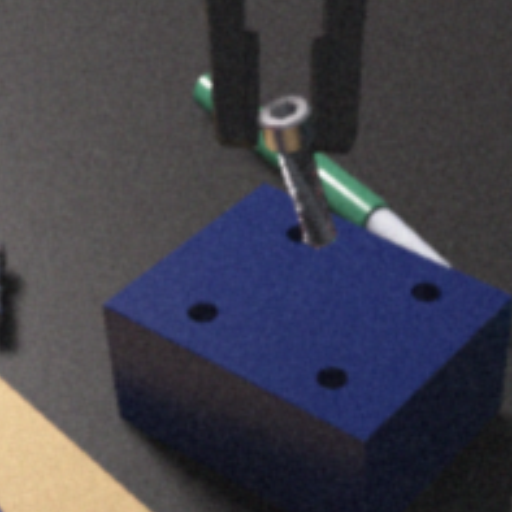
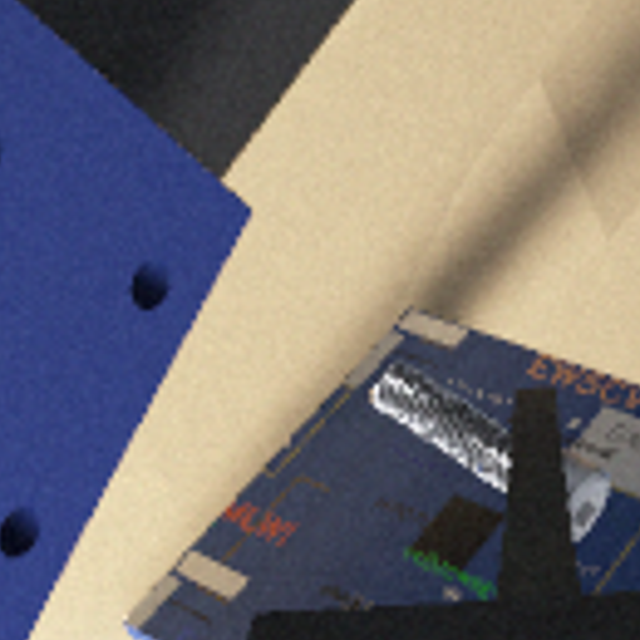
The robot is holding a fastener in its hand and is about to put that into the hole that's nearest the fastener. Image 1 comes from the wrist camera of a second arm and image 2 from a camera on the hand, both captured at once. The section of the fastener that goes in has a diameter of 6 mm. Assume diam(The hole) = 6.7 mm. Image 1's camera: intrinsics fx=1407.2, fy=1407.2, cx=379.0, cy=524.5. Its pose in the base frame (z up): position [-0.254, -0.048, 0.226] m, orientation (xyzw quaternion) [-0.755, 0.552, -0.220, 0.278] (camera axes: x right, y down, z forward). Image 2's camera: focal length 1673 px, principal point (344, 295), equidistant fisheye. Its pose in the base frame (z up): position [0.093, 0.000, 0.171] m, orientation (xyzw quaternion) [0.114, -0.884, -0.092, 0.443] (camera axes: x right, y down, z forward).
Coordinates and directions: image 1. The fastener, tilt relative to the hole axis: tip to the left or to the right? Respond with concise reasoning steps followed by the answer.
Tip at (321, 238)
20 mm back along its center line: (294, 145)
If it were straight, that would be at (320, 142)
The difference has a component of 26.7 px to the left
At about 5.86 px/mm, that's 26.7 / 5.86 = 4.6 mm
Its rear end leans asin(4.6 / 20) = 13° that way, so its tip points to the right
So: Right
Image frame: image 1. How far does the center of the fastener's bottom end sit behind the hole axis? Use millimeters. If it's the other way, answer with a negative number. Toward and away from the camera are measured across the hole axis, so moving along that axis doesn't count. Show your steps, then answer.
Image 1: tip at (321, 238), hole at (332, 378)
Image 2: tip at (389, 382), hole at (151, 283)
Let g be the gap along the axis, d the offset away from image 1's camera, and s the offset to the right in image 1
s ≈ -1.9 mm
In image 1 it looks 25.3 mm out along the axis: 0.74 g + 0.68 d = 25.3
In image 2 it looks 28.0 mm out along the axis: 0.74 g - 0.61 d - 0.29 s = 28.0
Solving: g = 35.7 mm, d = -1.7 mm
So: -1.7
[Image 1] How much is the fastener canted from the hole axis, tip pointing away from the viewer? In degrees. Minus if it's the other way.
+1
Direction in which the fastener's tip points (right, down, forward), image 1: [0.20, 0.64, 0.74]
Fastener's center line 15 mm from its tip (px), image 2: (495, 453)
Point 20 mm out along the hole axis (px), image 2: (273, 329)
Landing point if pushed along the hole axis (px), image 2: (160, 296)
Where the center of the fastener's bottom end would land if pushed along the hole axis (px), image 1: (322, 383)
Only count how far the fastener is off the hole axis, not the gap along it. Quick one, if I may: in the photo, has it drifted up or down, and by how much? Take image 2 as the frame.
Down, 1.0 mm
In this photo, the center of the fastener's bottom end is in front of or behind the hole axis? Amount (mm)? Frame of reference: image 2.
2.3 mm behind
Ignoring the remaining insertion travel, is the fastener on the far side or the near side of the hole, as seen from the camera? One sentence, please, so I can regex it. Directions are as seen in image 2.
It is on the far side.
